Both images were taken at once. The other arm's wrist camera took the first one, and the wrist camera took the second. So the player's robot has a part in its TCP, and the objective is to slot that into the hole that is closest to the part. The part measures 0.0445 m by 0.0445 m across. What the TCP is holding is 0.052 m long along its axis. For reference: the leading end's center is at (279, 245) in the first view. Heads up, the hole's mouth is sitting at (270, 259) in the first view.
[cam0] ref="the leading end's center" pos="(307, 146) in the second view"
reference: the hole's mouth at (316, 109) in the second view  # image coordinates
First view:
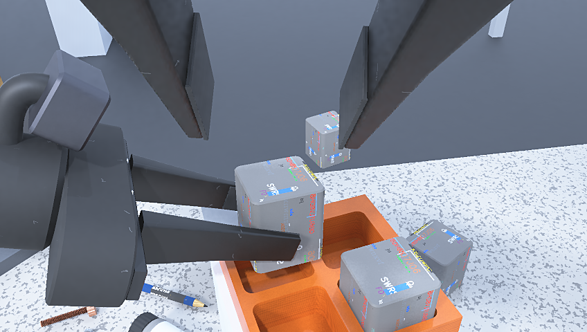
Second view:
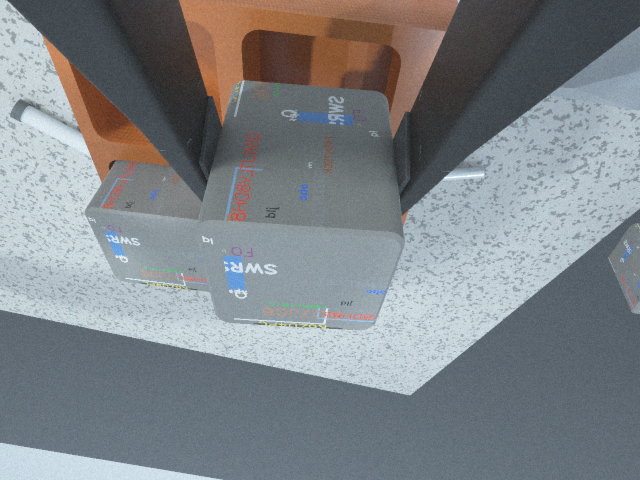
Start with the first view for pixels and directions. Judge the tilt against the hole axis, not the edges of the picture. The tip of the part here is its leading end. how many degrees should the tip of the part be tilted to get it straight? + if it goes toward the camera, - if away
-5°
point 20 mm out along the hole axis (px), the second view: (310, 147)
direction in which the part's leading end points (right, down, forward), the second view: [0.03, -0.79, 0.62]
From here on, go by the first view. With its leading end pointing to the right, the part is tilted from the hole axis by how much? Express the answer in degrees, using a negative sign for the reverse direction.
-1
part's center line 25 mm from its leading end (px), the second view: (303, 204)
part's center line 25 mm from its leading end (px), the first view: (278, 214)
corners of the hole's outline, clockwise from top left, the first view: (227, 245), (291, 228), (317, 274), (246, 295)
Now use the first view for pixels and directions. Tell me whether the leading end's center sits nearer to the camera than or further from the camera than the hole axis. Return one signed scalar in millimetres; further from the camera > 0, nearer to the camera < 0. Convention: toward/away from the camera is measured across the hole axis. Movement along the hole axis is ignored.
+0.3
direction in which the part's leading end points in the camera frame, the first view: [0.00, 0.86, 0.51]
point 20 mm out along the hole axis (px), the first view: (269, 237)
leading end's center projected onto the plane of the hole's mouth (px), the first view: (279, 258)
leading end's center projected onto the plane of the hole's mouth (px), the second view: (311, 124)
